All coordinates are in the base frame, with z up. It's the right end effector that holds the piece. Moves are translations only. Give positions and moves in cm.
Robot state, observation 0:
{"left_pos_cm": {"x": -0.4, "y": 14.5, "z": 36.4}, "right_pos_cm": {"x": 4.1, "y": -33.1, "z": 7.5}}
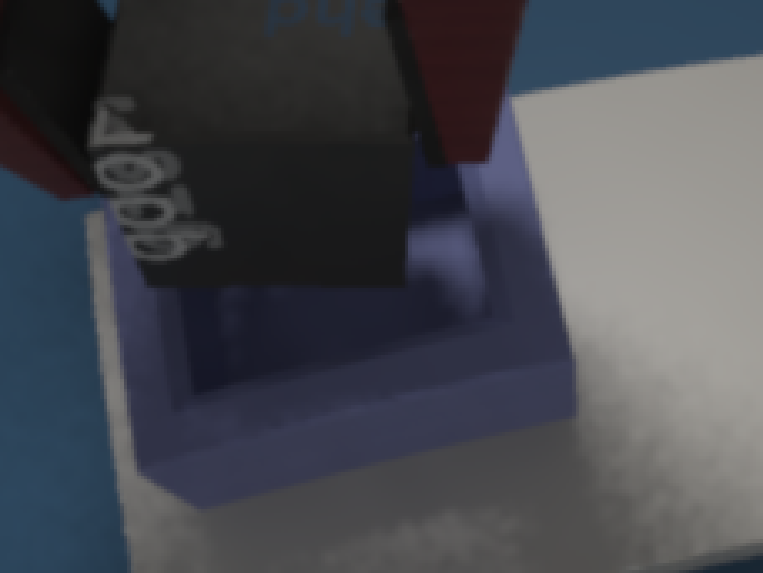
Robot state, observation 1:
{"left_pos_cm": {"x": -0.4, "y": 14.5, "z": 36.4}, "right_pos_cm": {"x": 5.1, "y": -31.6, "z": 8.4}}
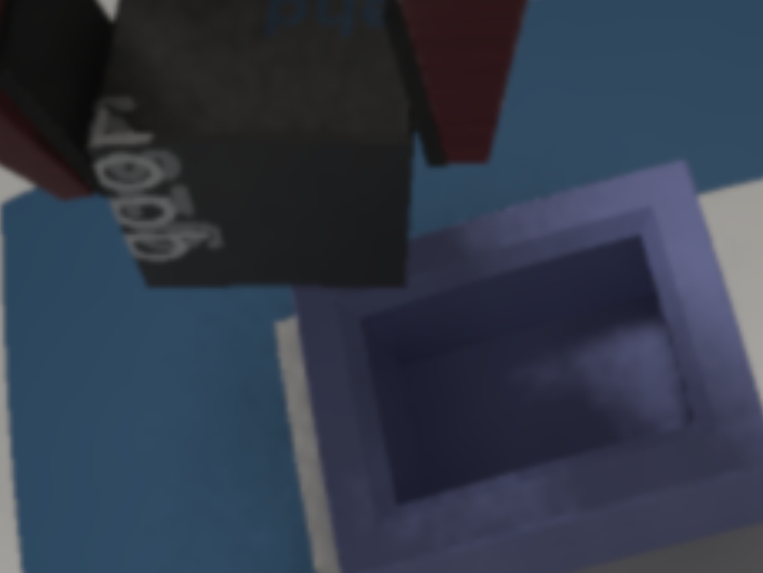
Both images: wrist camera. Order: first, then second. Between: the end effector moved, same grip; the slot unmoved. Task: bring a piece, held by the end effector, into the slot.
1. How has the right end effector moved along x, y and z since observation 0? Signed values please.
{"x": 1.0, "y": 1.5, "z": 0.9}
